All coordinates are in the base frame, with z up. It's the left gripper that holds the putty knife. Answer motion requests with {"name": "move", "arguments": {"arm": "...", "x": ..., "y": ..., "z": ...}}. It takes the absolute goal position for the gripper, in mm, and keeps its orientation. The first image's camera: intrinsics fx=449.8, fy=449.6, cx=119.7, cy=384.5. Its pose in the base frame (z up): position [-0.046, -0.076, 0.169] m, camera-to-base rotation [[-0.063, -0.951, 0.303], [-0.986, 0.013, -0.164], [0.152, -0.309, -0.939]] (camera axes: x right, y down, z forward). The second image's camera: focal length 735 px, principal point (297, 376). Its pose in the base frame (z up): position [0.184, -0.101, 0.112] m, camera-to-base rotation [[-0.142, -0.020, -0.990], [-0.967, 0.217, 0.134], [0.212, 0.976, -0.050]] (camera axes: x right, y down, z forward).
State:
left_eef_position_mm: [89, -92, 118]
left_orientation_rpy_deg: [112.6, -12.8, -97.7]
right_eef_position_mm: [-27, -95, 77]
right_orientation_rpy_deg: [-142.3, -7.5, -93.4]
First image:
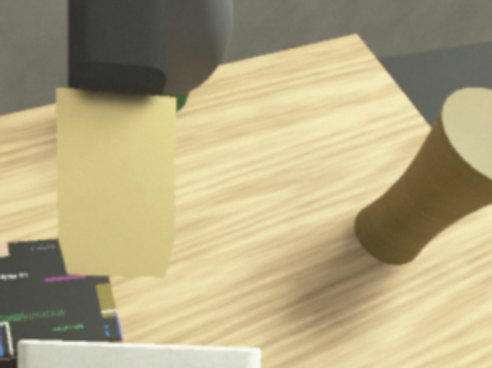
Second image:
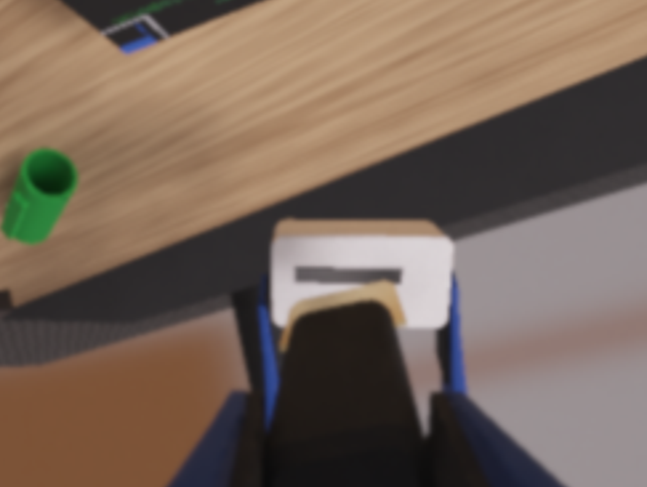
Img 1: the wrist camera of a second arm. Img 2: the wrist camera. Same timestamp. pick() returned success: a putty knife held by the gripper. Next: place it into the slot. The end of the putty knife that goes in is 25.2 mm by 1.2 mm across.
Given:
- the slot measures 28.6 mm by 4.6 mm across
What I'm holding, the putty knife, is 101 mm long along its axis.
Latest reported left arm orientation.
[112.6, -12.8, -97.7]
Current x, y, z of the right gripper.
[-27, -95, 77]
